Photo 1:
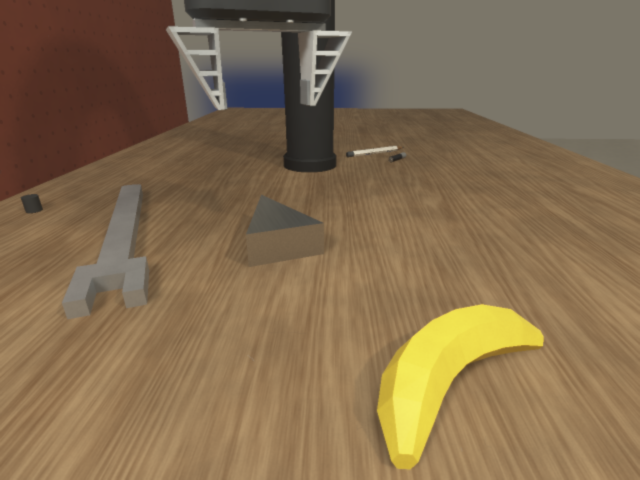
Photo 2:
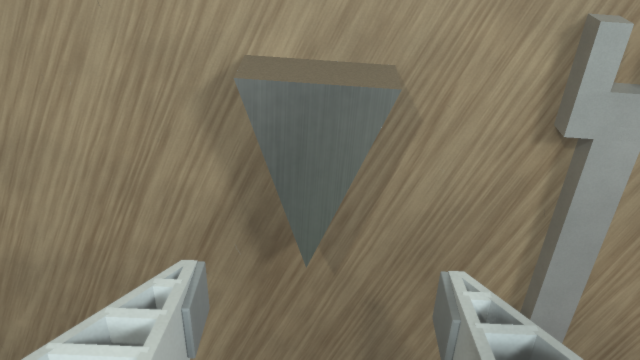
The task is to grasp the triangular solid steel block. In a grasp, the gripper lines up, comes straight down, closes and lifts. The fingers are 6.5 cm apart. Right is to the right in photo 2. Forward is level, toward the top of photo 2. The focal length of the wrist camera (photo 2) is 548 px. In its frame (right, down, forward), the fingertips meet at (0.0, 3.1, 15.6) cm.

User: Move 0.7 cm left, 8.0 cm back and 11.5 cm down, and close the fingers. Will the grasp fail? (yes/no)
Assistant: yes

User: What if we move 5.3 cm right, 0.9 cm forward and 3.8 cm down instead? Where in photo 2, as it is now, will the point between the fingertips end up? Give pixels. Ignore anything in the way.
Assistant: (482, 195)

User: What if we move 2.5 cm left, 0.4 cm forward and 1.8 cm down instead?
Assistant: (243, 239)

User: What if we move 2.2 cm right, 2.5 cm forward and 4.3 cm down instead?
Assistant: (391, 142)

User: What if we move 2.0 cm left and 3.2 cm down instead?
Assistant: (264, 223)

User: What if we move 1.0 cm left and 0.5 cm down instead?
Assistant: (288, 277)

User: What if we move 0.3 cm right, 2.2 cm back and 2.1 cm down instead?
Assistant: (332, 297)

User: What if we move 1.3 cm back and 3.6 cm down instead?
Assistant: (324, 248)

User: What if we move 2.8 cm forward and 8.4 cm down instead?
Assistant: (327, 88)
